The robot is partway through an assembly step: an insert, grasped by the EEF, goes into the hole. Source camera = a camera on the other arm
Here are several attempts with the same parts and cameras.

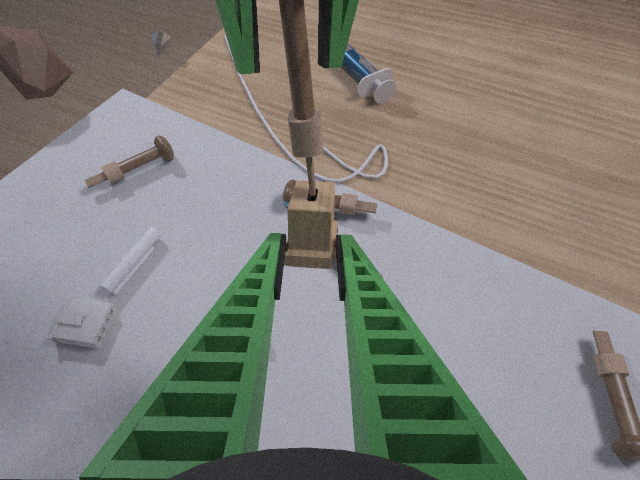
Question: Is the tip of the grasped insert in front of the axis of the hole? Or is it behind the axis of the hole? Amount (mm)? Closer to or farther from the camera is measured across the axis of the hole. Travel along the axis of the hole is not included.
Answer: in front, 0.2 mm

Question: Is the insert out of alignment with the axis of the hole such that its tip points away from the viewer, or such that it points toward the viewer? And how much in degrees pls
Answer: toward, 1°

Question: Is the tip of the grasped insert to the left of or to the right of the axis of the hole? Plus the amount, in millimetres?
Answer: 0.0 mm

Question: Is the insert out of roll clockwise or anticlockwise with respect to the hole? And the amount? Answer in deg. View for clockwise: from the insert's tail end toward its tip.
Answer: anticlockwise, 6°

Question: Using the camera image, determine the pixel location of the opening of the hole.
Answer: x=312, y=194

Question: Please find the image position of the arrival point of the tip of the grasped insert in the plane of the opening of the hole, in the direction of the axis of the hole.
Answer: x=312, y=194

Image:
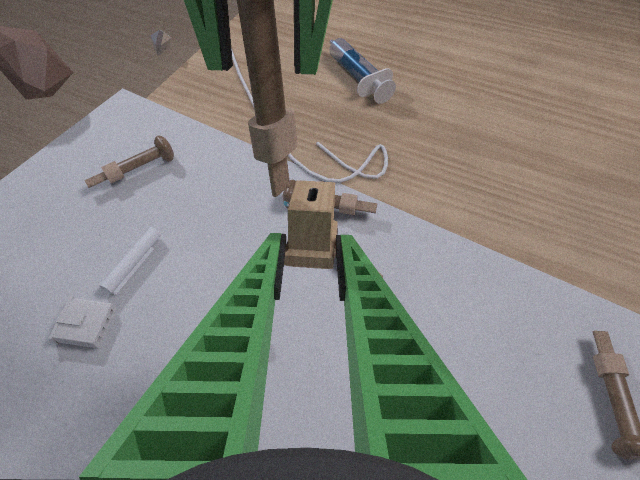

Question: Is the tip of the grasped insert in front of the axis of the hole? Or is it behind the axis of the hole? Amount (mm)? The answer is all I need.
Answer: in front, 3.6 mm

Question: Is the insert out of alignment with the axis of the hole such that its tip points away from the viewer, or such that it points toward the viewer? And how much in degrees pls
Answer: away, 8°

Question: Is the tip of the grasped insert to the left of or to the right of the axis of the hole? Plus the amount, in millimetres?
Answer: left, 10.7 mm

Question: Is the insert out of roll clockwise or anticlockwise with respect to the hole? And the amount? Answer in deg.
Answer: clockwise, 26°

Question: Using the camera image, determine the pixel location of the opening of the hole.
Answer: x=312, y=194

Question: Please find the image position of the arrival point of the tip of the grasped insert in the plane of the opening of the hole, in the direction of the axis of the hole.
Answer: x=281, y=199

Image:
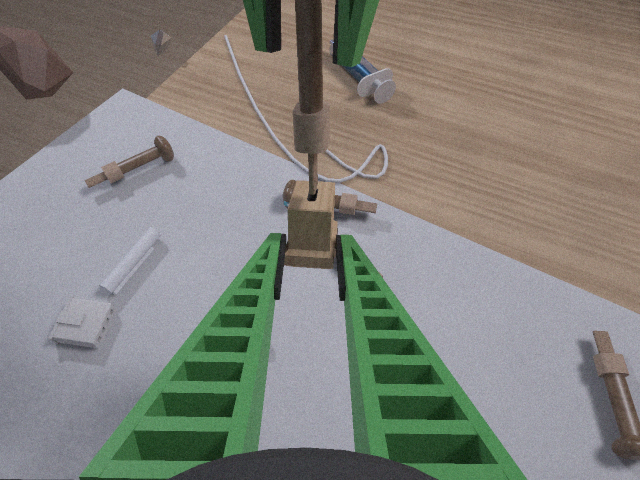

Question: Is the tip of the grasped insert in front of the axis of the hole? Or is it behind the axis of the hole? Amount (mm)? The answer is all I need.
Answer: in front, 7.6 mm

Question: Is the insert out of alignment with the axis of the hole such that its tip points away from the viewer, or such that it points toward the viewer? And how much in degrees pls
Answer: 0°

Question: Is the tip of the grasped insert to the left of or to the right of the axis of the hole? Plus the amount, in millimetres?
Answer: right, 0.3 mm

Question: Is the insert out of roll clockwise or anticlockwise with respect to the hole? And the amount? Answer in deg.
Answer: clockwise, 1°

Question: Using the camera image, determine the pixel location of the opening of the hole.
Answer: x=312, y=194

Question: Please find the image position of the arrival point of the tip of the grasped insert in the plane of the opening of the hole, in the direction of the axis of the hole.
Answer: x=313, y=205

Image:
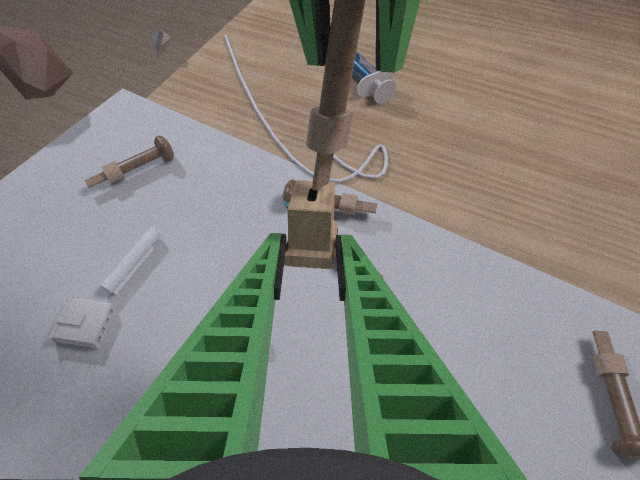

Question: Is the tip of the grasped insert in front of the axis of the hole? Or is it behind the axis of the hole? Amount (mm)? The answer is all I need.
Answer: behind, 0.8 mm

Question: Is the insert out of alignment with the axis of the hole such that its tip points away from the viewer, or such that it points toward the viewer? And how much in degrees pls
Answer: away, 1°

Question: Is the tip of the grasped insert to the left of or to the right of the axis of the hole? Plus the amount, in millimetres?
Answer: right, 2.6 mm

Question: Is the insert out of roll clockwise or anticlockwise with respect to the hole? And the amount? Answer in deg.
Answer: clockwise, 30°

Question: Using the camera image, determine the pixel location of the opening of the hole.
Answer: x=312, y=194

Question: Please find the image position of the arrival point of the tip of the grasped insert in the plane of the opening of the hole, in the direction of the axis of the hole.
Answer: x=320, y=193

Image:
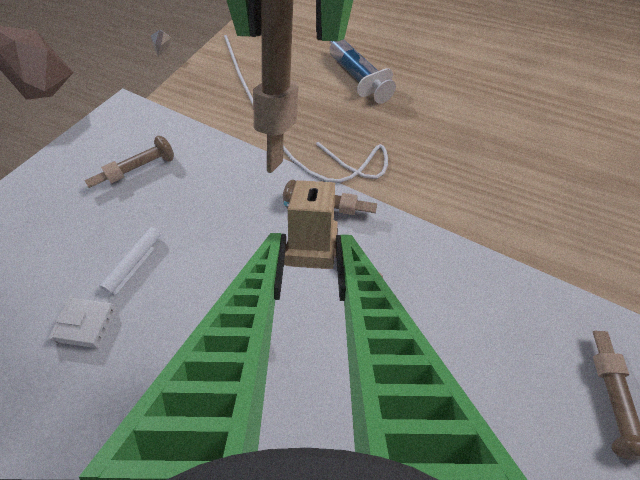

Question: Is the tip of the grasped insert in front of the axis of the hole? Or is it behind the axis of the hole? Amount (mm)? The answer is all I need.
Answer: in front, 2.6 mm

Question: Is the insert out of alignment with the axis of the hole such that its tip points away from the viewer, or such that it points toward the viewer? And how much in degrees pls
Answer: away, 7°

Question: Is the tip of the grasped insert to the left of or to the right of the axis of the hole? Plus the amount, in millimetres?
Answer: left, 12.5 mm

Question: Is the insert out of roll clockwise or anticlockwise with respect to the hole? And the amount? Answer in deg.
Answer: clockwise, 18°

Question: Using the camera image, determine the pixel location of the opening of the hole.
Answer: x=312, y=194

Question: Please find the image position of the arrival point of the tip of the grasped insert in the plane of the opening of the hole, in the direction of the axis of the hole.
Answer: x=276, y=198

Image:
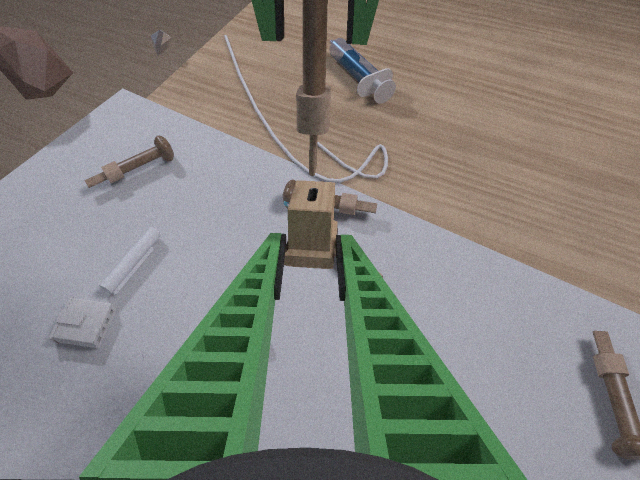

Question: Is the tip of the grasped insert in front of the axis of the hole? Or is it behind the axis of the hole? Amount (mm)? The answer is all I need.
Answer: 0.0 mm

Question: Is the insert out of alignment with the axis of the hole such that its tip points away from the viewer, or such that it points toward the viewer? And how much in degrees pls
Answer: 0°

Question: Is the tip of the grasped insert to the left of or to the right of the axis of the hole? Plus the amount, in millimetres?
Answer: 0.0 mm

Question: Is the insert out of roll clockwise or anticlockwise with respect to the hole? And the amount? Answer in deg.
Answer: 0°

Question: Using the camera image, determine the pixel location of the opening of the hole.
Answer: x=312, y=194

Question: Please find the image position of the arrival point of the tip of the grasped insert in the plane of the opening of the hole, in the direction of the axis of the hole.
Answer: x=312, y=194

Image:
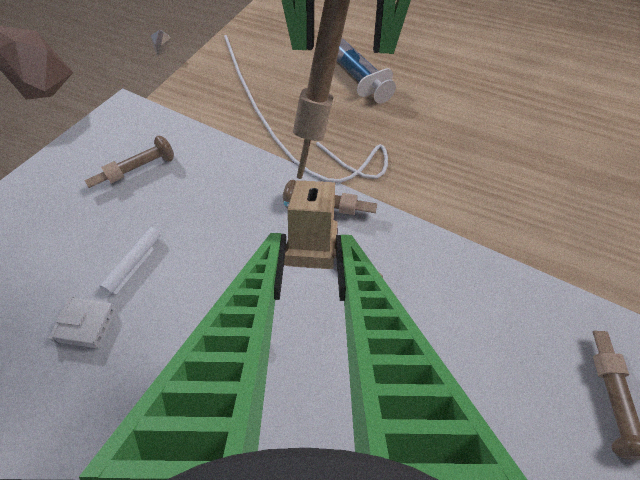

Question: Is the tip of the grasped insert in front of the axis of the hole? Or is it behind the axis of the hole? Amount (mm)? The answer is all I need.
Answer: behind, 0.4 mm

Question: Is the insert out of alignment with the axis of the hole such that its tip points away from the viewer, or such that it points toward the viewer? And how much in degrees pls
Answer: 0°

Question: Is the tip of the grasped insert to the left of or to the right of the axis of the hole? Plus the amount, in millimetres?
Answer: left, 4.2 mm

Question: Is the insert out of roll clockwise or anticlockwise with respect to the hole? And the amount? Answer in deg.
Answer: 0°

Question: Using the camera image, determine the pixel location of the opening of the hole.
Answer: x=312, y=194

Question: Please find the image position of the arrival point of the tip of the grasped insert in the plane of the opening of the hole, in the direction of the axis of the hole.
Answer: x=300, y=193

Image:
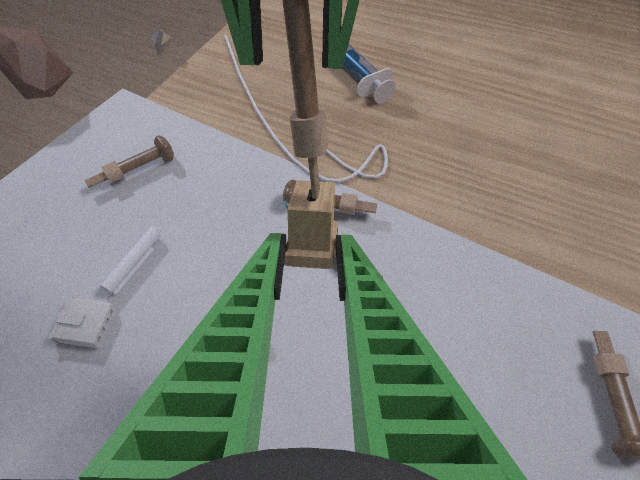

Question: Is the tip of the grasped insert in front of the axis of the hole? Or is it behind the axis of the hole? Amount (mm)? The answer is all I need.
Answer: in front, 5.9 mm

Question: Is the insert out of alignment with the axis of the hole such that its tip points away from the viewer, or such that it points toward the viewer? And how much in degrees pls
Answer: toward, 3°

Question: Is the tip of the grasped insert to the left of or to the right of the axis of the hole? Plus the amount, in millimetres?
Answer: right, 1.2 mm

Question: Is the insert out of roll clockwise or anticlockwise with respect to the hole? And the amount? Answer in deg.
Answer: 0°

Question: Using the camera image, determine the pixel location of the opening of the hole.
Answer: x=312, y=194

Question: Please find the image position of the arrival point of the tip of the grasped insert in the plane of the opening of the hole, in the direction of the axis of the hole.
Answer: x=316, y=202
